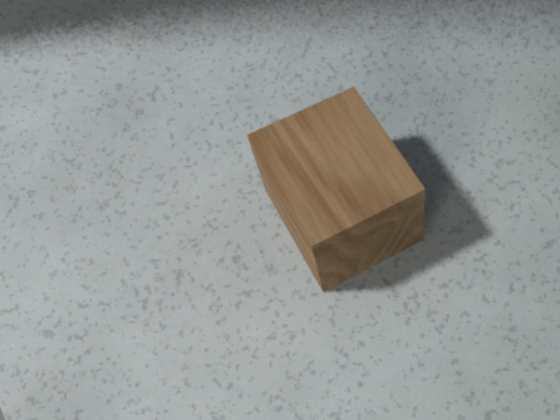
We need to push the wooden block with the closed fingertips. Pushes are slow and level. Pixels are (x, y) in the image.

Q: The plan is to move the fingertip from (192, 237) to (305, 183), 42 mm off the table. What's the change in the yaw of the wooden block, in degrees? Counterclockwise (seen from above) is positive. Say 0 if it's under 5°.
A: 0
